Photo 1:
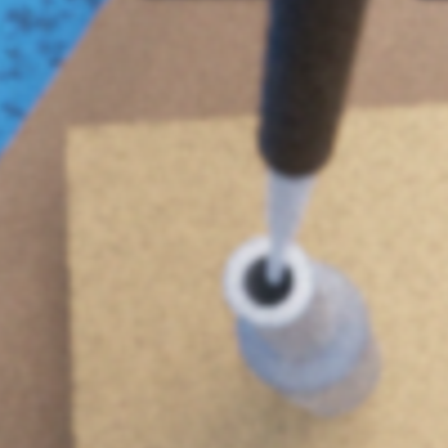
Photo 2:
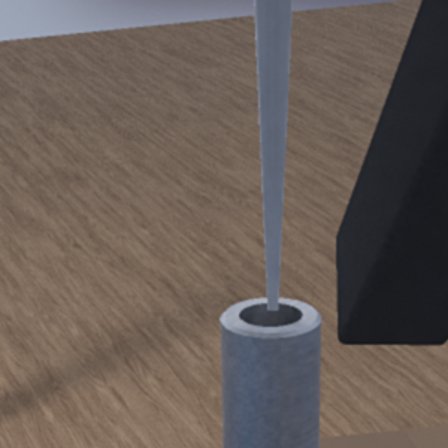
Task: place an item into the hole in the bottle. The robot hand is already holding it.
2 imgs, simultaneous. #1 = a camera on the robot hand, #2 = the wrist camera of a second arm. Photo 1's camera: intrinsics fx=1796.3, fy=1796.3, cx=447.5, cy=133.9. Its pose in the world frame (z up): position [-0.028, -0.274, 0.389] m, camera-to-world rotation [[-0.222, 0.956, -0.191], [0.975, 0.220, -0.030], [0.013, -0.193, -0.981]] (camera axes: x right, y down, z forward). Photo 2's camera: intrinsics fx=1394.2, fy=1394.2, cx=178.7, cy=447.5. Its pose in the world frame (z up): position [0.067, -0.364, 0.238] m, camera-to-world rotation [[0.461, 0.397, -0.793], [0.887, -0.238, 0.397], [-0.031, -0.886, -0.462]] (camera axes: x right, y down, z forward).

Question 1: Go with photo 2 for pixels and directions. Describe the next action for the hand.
Tilt the item's back end 9 degrees nearer to the camera, pivoting on its tip. Shift the item 0.8 mm nearer to the camera. Then guide it straight in.
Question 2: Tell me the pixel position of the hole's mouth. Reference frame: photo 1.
(268, 281)
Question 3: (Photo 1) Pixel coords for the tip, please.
(274, 277)
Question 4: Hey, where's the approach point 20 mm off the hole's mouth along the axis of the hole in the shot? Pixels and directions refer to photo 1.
(252, 259)
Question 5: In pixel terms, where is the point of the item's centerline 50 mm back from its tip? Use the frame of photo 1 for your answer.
(295, 146)
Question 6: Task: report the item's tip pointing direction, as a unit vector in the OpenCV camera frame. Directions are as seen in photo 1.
[-0.13, 0.31, 0.94]
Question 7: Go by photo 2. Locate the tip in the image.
(272, 309)
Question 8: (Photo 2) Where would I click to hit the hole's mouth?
(270, 314)
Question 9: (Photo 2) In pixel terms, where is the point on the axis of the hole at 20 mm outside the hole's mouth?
(270, 119)
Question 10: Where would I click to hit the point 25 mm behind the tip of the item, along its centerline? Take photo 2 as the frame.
(273, 56)
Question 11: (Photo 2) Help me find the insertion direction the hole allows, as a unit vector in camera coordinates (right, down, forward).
[0.03, 0.89, 0.46]
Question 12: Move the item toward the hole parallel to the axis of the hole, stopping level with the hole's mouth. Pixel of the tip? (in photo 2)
(272, 311)
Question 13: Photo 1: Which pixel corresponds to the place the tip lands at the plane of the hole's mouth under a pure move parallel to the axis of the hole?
(274, 277)
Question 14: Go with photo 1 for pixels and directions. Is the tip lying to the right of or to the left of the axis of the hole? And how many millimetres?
Right, 0.7 mm
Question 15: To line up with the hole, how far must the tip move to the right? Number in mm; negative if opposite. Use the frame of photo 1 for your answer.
-0.7
